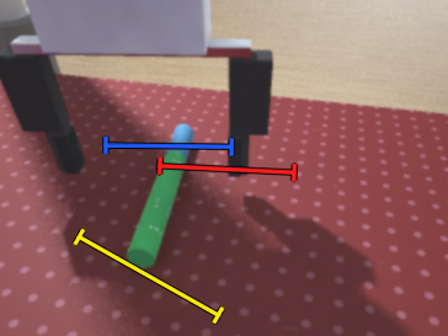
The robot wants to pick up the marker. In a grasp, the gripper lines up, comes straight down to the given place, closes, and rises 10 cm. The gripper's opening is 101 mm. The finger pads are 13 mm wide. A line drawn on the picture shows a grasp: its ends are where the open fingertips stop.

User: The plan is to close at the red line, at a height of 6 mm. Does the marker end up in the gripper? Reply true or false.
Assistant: true
